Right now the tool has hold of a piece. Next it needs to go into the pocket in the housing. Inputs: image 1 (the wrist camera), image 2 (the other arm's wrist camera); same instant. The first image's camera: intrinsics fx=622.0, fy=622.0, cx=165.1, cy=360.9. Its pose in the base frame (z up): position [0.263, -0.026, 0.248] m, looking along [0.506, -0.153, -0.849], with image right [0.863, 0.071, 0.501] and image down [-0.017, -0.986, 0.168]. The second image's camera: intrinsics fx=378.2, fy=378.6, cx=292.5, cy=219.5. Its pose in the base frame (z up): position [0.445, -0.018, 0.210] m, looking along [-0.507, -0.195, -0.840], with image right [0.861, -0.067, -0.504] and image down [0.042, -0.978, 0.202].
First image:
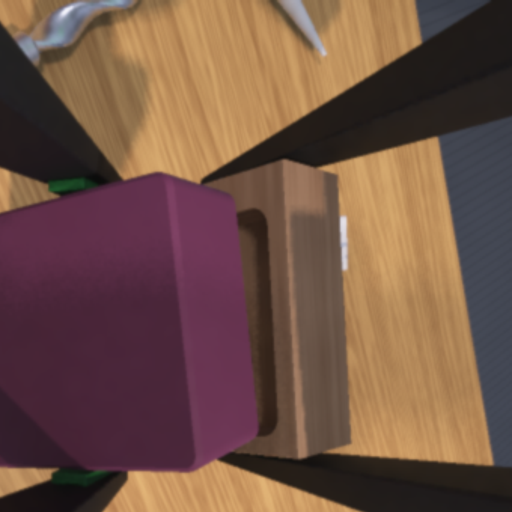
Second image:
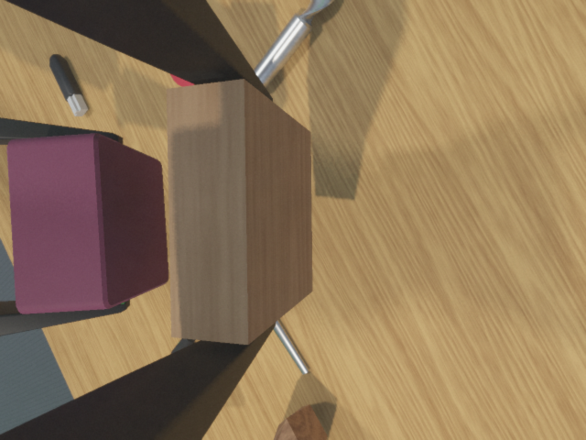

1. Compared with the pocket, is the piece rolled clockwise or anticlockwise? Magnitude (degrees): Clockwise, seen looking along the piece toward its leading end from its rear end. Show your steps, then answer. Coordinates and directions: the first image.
Across its leading end, its midline runs from (130, 217) to (154, 437)
Matched to the pocket, that would run from (132, 216) to (152, 437)
So it's rolled about 1° anticlockwise
Answer: 1 degree anticlockwise
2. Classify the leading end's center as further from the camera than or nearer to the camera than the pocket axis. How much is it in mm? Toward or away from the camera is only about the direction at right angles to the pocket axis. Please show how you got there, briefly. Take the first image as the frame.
The first image: leading end at (142, 328), pocket at (188, 328)
The second image: leading end at (140, 221), pocket at (224, 219)
Let g be the gap along the axis, d the offset away from the first image's camera, and s the offset downward in the first image
s ≈ -0.4 mm
In the first image it looks 10.4 mm out along the axis: 0.69 g + 0.72 d = 10.4
In the second image it looks 29.4 mm out along the axis: 0.89 g - 0.46 d - 0.03 s = 29.4
Solving: g = 27.1 mm, d = -11.5 mm
Answer: 11.5 mm nearer
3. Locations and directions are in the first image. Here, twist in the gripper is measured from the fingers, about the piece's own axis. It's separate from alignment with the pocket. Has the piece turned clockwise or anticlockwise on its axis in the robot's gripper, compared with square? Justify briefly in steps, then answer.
Across its leading end, its midline runs from (130, 217) to (154, 437)
Square in the fingers, that would run from (138, 216) to (146, 436)
So it's rolled about 5° anticlockwise
Answer: Anticlockwise
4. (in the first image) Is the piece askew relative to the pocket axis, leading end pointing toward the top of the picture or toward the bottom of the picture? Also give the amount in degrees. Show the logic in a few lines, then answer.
Leading end at (142, 328)
20 mm back along its center line: (89, 333)
If it were straight, that would be at (69, 330)
The difference has a component of 4.2 px toward the bottom of the picture
At about 4.97 px/mm, that's 4.2 / 4.97 = 0.8 mm
Its rear end leans asin(0.8 / 20) = 2° that way, so its leading end points toward the top of the picture
Answer: 2 degrees up
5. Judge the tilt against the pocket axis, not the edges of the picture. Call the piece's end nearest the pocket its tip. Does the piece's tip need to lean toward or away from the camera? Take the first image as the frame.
It needs to lean toward the camera.
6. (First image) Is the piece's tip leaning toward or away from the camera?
It's leaning away from the camera.
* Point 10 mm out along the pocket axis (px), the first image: (161, 329)
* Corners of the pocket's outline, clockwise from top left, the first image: (117, 242), (266, 203), (279, 438), (128, 426)
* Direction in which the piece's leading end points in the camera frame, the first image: [0.50, -0.10, 0.86]
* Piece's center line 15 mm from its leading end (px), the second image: (98, 223)
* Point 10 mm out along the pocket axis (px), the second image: (199, 219)
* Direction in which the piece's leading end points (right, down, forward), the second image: [1.00, -0.07, -0.03]
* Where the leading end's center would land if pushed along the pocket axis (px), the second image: (207, 220)
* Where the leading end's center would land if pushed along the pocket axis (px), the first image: (221, 326)
